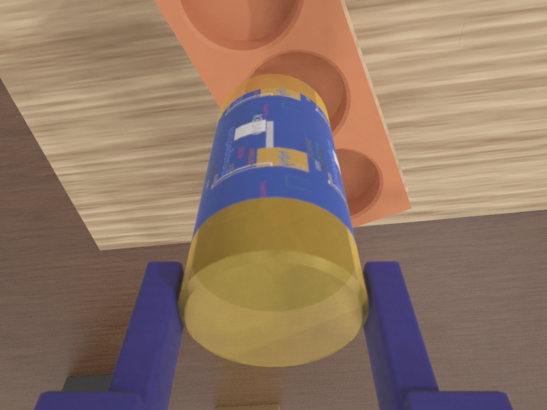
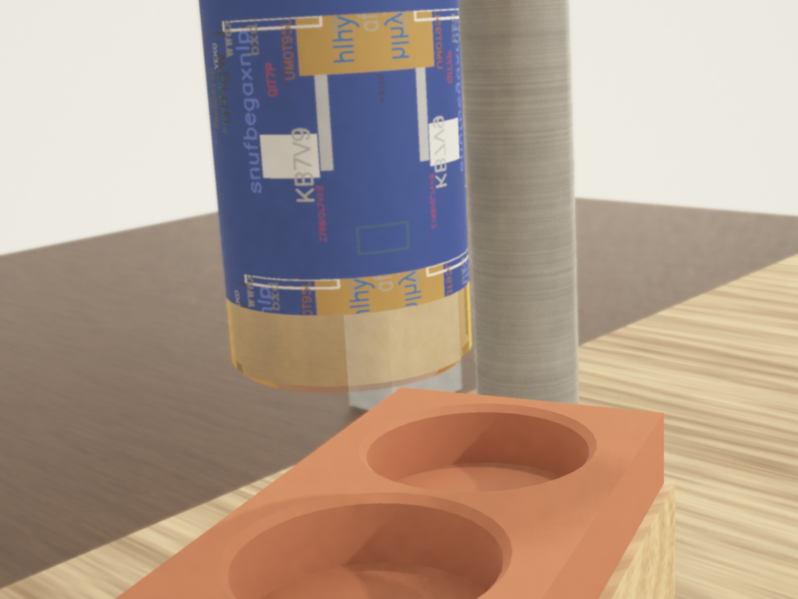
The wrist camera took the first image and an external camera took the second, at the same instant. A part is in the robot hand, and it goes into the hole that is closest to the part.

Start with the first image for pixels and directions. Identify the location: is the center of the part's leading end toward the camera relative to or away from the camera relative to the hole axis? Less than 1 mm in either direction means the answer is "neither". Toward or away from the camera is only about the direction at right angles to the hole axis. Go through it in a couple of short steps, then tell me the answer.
The first image: leading end at (273, 125), hole at (295, 105)
The second image: leading end at (352, 356), hole at (365, 552)
Let g be the gap along the axis, d the offset away from the first image's camera, and s the offset to the right in the first image
s ≈ -12.1 mm
In the first image it looks 8.3 mm out along the axis: 0.44 g + 0.89 d + 0.05 s = 8.3
In the second image it looks 43.1 mm out along the axis: 0.89 g - 0.28 d - 0.34 s = 43.1
Solving: g = 40.6 mm, d = -10.1 mm
So: toward
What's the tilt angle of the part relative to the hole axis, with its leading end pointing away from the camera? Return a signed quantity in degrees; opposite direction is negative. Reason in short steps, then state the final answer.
If it were straight, the part would be seen about 29° from end-on
It's seen about 29° from end-on
Its tail end leans 29 - 29 = 0°
So: 0
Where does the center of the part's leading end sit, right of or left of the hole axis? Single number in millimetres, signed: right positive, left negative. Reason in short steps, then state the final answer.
Leading end at (273, 125), hole at (295, 105)
Gap along the axis ≈ 40.3 mm
Pushed straight in, it lands at (273, 90)
Its miss has a component of 21.0 px left
Scale that way ≈ 1.74 px/mm
Offset = 21.0 / 1.74 = 12.1 mm
So: -12.1
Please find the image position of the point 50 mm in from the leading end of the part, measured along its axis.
(273, 186)
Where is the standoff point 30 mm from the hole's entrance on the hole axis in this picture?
(297, 131)
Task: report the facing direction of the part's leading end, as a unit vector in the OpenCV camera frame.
[0.00, -0.64, 0.77]
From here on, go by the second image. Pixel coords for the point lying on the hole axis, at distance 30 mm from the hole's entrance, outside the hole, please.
(356, 424)
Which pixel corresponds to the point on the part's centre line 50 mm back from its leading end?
(337, 133)
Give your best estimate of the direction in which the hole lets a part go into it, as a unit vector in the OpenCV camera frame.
[0.05, 0.97, 0.24]
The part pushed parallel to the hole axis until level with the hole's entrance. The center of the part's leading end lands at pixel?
(363, 521)
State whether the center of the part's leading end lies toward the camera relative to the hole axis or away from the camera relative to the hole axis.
away
